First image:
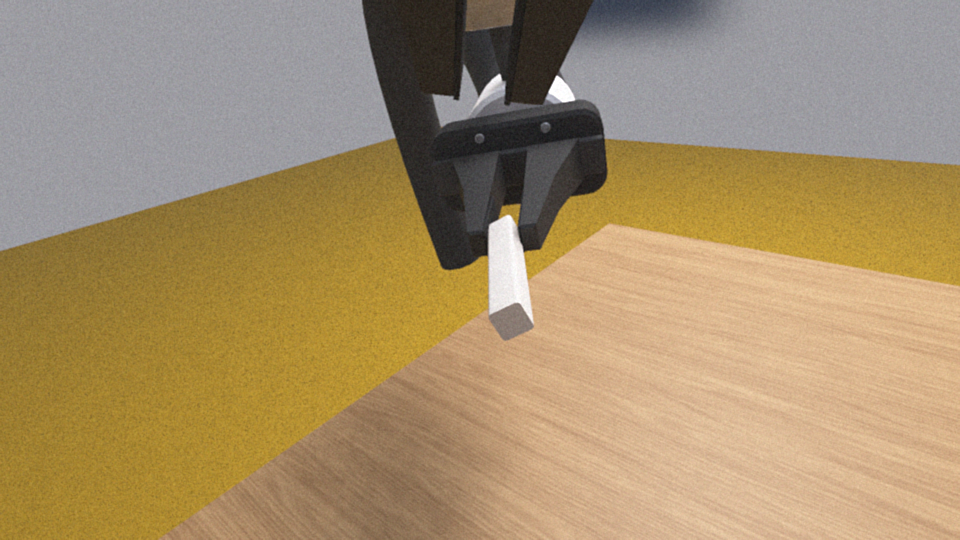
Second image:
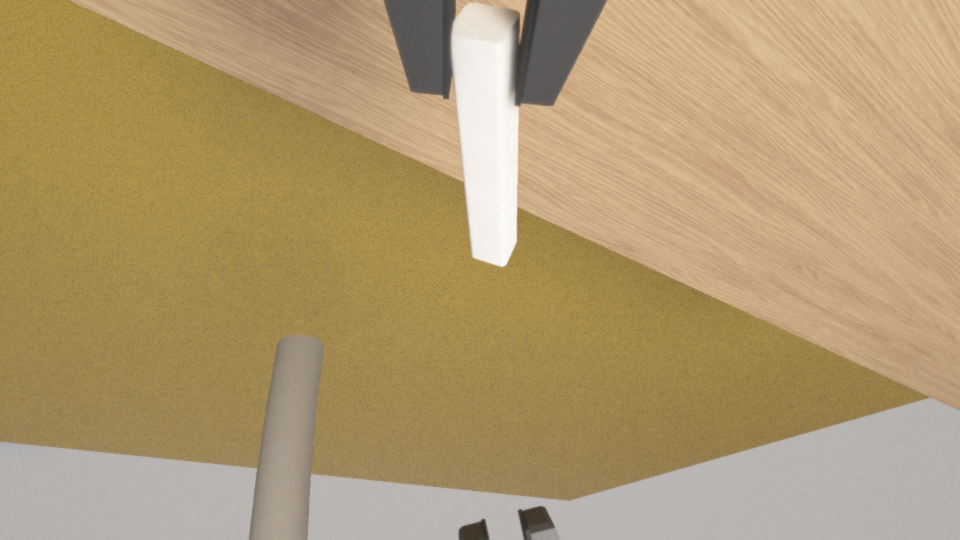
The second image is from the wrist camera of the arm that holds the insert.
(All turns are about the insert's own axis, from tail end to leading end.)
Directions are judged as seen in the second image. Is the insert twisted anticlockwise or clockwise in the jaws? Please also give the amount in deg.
Clockwise, 18.6 degrees

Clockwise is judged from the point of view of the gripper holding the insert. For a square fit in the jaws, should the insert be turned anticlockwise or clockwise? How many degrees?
Anticlockwise, 18.6 degrees

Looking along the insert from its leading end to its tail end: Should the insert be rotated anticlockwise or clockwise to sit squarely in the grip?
Clockwise

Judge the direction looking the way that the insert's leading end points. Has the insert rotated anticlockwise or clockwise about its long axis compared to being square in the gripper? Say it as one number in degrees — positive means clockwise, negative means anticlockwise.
18.6
